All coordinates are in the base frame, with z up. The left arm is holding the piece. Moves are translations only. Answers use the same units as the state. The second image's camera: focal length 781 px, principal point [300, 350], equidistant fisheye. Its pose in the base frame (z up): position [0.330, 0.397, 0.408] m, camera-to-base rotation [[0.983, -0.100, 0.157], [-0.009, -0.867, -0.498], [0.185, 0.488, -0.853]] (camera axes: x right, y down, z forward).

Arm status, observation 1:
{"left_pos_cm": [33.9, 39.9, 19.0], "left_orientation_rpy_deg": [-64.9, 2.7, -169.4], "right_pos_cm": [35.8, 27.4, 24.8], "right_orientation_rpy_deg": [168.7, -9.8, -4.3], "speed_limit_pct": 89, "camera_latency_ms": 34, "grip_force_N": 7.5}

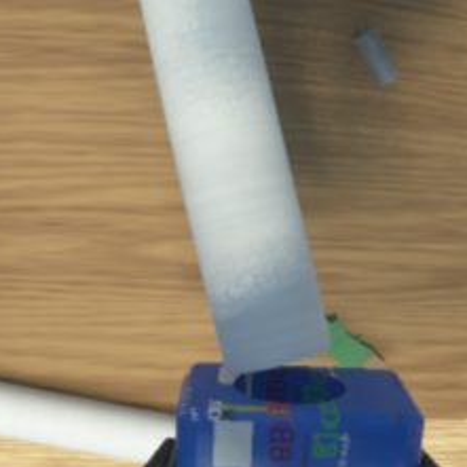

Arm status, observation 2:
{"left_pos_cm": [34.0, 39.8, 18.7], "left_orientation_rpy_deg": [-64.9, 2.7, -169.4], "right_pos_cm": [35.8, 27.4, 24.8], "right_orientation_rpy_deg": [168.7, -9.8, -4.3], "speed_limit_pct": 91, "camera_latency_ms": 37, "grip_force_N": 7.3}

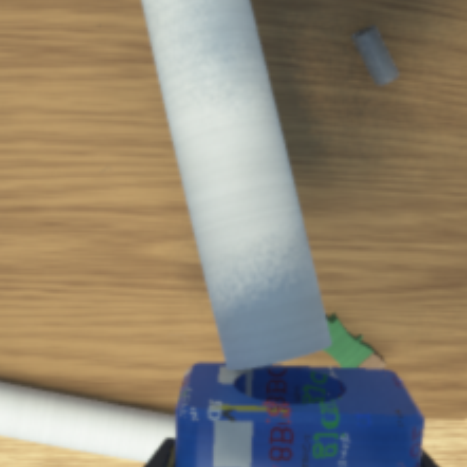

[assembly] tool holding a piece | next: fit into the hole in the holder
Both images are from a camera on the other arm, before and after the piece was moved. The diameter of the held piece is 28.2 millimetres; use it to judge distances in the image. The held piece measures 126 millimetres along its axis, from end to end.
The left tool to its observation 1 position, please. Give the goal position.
[33.9, 39.9, 19.0]
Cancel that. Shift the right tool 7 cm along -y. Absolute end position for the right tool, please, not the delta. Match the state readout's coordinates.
[35.8, 20.4, 24.8]
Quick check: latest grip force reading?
7.3 N
